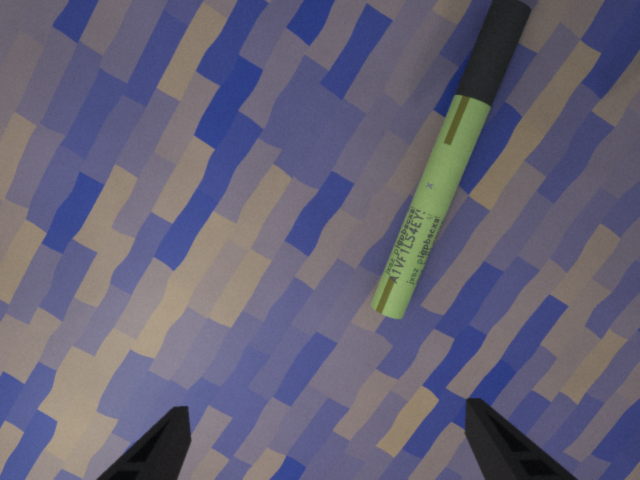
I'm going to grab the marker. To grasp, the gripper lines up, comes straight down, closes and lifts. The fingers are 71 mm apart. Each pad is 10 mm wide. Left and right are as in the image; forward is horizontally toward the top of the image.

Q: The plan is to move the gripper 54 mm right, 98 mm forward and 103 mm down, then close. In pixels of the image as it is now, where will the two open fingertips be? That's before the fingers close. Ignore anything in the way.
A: (368, 73) and (535, 68)

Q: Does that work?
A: Yes.
